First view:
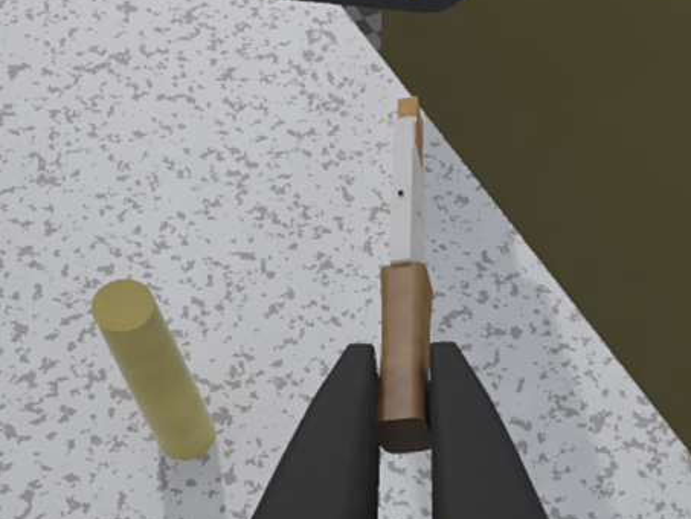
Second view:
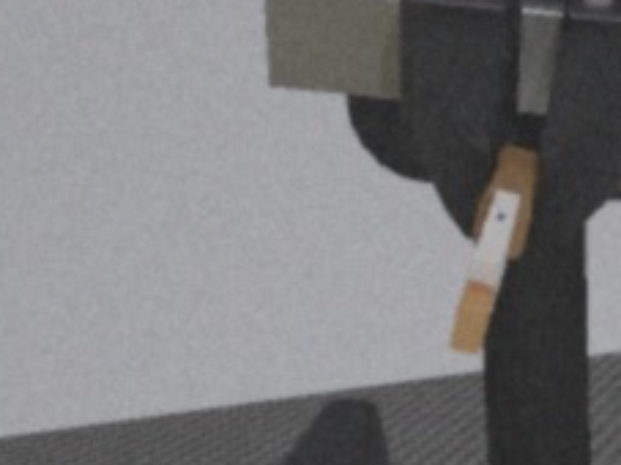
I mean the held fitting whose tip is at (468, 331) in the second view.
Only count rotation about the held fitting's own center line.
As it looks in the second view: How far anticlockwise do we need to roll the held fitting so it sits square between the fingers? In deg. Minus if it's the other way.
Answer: 10
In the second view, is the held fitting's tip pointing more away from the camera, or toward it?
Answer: Toward
